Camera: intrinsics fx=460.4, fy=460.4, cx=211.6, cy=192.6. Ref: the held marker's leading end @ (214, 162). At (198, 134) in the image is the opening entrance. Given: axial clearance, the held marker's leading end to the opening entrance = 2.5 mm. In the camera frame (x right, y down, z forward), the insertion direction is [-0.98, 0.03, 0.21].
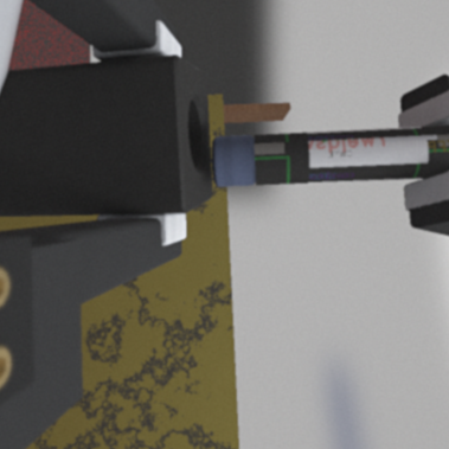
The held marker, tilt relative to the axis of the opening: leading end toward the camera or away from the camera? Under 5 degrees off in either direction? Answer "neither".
toward
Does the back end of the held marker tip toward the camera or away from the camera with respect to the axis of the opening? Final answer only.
away
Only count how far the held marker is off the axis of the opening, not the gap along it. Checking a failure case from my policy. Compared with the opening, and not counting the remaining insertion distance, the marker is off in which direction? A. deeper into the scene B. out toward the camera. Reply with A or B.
A
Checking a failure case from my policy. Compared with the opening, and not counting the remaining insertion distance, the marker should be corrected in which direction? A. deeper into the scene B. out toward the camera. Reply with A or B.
B
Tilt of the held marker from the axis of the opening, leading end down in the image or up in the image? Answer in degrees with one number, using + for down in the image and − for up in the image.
0
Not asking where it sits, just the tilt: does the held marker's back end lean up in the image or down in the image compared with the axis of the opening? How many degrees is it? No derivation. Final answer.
0 degrees
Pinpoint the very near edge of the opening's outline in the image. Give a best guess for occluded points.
(189, 133)
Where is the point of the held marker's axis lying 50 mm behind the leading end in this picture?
(388, 154)
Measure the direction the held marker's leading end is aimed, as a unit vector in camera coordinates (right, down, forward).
[-0.99, 0.04, 0.10]
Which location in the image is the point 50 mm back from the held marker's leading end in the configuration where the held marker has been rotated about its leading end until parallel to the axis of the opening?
(392, 154)
